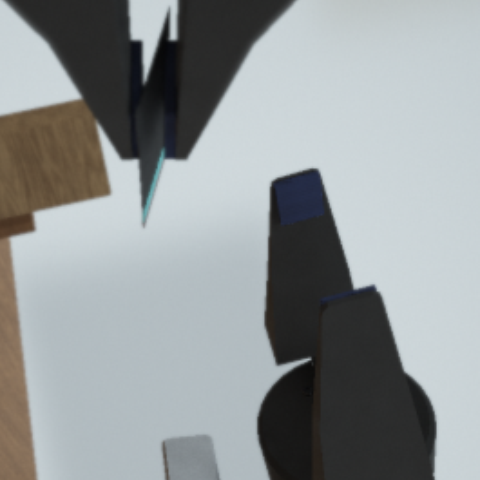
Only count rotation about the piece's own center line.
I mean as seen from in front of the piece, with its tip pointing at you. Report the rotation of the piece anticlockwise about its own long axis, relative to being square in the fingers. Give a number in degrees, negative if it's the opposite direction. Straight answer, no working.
16

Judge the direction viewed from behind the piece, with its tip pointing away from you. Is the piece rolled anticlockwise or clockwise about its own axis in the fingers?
Clockwise

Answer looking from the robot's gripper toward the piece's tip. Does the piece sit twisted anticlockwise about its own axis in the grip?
No

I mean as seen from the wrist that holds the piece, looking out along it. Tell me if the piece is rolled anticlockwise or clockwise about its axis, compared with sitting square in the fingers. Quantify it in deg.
Clockwise, 16 degrees
